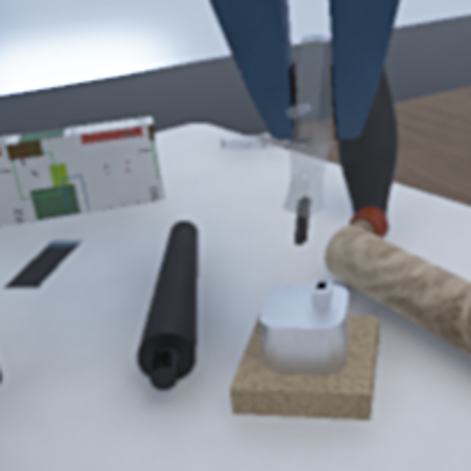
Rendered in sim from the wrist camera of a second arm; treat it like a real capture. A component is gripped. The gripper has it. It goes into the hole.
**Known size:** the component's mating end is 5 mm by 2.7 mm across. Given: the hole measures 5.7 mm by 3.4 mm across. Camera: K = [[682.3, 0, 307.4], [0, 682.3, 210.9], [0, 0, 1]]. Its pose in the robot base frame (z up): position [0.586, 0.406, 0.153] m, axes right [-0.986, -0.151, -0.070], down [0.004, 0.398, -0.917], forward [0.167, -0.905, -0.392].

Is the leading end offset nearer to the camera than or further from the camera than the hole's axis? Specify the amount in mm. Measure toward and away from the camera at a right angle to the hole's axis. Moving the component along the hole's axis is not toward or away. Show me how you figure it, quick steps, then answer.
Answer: Leading end at (300, 242), hole at (321, 285)
Gap along the axis ≈ 22.1 mm
Pushed straight in, it lands at (305, 301)
Its miss has a component of 15.0 px nearer to the camera
Scale that way ≈ 1.47 px/mm
Offset = 15.0 / 1.47 = 10.2 mm
Answer: nearer, 10.2 mm
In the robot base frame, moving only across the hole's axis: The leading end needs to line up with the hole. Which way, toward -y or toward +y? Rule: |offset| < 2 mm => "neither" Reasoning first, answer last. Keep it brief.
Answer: Move to the right ≈ 6.0 mm, along [-0.98, -0.18, 0.00]
Move further from the camera ≈ 10.2 mm, along [0.18, -0.98, 0.00]
y: 6.0 × -0.18 + 10.2 × -0.98 = -11.1 mm
Answer: -y
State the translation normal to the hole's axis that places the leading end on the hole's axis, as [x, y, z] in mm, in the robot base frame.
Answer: [-4.0, -11.1, 0.0]
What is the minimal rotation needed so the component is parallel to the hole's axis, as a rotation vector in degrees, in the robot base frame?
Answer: [0, 9, 0]
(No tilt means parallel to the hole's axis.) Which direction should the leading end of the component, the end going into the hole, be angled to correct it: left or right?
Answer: right
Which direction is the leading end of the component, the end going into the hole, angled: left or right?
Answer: left
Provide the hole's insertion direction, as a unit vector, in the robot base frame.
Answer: [0.00, 0.00, -1.00]
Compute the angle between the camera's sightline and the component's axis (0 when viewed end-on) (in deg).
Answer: 63°
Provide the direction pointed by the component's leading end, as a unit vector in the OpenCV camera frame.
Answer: [-0.09, 0.91, 0.41]
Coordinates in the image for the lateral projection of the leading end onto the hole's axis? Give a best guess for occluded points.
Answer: (317, 228)
